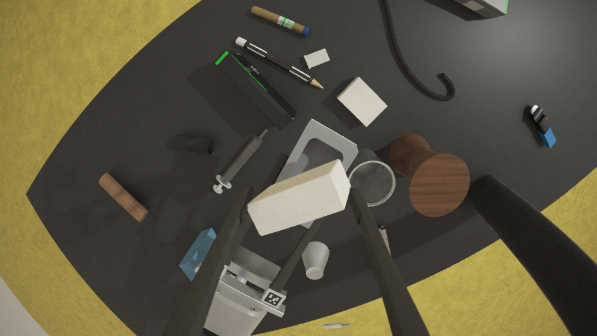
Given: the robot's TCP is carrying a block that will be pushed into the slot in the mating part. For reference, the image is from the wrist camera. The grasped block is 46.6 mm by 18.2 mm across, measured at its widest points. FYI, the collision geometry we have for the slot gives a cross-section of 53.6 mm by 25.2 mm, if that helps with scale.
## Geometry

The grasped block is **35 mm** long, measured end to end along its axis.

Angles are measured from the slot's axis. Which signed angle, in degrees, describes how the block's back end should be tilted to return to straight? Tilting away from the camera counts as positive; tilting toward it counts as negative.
+2.3°
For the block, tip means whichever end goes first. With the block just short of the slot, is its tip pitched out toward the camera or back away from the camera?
Back away from the camera
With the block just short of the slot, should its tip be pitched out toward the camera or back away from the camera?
Out toward the camera
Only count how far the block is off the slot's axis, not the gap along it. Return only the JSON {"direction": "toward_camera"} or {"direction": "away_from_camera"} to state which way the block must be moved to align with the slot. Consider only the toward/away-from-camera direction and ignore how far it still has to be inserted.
{"direction": "away_from_camera"}
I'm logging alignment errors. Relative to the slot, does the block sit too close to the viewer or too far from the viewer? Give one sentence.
It sits too close to the viewer.
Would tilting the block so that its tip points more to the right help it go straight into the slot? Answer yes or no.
no
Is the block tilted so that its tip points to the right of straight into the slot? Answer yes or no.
yes
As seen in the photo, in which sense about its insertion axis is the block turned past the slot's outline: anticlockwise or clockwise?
clockwise
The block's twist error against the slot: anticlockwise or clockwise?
The twist error is clockwise.
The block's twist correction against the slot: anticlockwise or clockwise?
The twist correction is anticlockwise.
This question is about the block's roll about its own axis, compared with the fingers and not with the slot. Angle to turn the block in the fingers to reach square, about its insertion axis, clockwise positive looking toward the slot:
+25.2°
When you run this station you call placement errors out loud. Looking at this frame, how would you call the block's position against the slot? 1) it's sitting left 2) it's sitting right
2
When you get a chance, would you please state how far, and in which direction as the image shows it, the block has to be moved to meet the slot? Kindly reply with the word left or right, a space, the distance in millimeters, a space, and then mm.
left 1.5 mm
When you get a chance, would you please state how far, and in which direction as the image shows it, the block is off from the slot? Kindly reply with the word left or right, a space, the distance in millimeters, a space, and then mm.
right 1.5 mm
